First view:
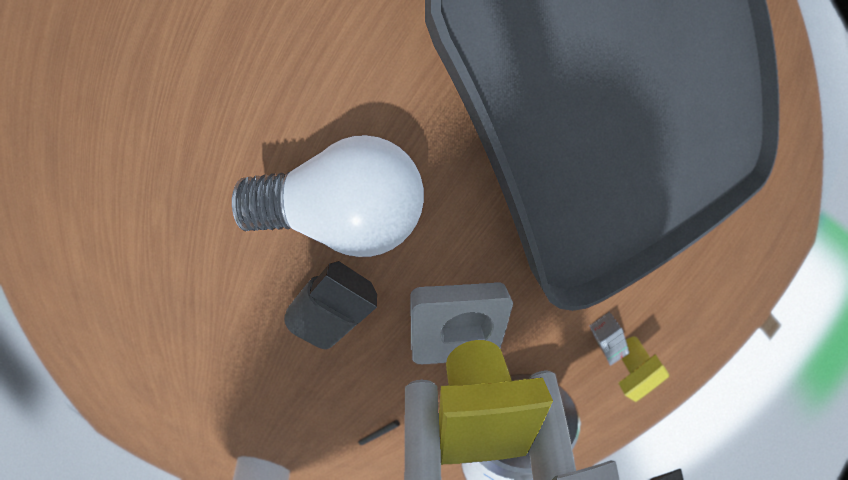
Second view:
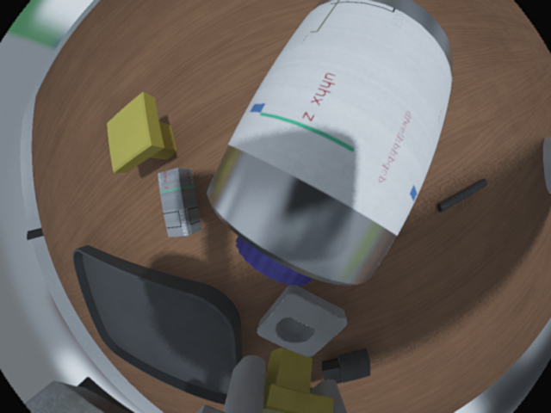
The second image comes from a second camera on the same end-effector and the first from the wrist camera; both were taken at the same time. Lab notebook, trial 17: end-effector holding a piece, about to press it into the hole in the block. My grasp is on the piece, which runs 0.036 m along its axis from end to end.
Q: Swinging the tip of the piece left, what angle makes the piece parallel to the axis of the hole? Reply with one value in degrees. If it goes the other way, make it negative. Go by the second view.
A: 2

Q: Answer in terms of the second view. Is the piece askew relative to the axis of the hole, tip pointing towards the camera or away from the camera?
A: Towards

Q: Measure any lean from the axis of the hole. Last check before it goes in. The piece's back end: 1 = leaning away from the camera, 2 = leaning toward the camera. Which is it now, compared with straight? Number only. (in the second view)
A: 1

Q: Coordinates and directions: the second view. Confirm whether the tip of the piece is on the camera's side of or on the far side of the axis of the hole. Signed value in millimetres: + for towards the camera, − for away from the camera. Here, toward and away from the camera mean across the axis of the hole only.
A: -3.6
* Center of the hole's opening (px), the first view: (467, 331)
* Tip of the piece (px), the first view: (474, 361)
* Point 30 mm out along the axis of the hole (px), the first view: (482, 390)
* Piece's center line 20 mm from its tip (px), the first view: (483, 401)
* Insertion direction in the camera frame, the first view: [-0.06, -0.52, 0.85]
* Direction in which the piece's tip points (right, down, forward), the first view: [0.00, -0.37, 0.93]
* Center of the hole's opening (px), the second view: (295, 330)
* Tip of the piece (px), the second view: (291, 357)
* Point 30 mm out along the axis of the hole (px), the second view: (291, 370)
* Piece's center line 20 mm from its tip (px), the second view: (286, 390)
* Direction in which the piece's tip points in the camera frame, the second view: [0.18, -0.30, 0.94]
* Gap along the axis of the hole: 18.7 mm
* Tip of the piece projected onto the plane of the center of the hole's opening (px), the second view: (293, 334)
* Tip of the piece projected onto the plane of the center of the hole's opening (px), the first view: (465, 326)

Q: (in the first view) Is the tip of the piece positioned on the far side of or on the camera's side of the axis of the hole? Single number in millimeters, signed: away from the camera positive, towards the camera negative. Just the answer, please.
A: -3.7

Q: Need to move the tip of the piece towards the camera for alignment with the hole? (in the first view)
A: No
